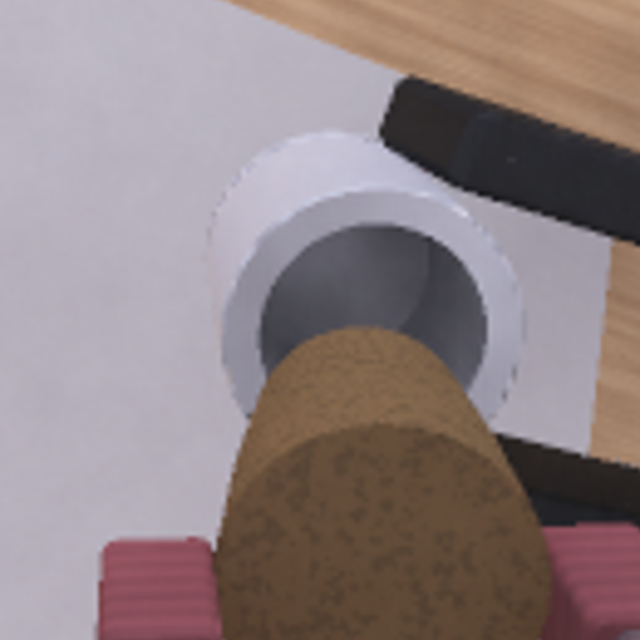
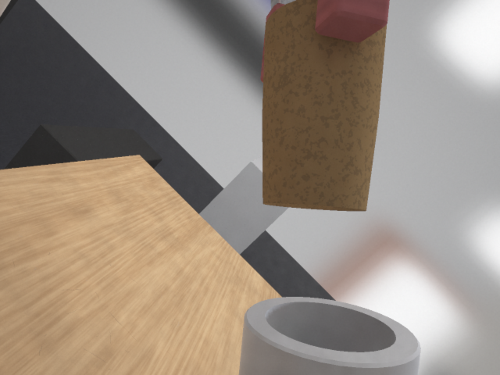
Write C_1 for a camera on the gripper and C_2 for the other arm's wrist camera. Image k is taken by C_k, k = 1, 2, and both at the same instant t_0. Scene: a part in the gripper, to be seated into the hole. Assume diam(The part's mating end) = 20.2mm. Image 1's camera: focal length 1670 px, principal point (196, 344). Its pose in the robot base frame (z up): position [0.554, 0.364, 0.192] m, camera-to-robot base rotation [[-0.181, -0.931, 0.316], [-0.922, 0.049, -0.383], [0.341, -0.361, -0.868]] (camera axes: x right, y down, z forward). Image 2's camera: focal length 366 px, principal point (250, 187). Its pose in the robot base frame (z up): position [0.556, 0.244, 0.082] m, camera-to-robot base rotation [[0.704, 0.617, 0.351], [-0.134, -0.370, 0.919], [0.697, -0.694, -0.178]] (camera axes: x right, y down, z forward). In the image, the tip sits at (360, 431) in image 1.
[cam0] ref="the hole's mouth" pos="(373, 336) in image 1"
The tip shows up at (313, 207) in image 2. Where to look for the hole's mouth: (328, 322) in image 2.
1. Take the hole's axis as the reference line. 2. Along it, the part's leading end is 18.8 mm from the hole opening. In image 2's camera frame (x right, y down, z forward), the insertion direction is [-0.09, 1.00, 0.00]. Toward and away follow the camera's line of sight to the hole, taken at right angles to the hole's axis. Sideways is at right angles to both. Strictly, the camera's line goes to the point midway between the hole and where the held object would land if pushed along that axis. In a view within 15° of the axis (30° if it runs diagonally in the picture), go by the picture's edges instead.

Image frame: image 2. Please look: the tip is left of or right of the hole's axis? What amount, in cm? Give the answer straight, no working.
Left, 0.43 cm

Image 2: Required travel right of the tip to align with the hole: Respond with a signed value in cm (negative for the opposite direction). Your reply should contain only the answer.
0.43

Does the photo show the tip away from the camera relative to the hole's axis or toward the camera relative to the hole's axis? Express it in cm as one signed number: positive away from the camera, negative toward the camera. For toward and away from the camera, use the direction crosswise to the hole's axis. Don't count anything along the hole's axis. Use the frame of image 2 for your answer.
0.18

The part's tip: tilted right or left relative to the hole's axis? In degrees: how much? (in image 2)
Right, 2 deg

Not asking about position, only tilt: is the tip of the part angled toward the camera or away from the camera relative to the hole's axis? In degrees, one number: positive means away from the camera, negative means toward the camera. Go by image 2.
-5
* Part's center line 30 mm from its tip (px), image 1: (378, 573)
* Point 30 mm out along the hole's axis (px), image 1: (427, 437)
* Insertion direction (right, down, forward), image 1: [-0.03, -0.26, 0.97]
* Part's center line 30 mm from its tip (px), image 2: (323, 41)
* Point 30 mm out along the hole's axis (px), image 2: (345, 143)
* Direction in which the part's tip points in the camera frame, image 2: [-0.08, 0.99, -0.08]
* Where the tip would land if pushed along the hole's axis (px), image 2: (303, 315)
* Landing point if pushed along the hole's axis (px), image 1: (334, 369)

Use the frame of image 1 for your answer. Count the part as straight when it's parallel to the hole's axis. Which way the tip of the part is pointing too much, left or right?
It points too much to the right.

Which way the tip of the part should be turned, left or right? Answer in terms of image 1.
It should be turned to the left.
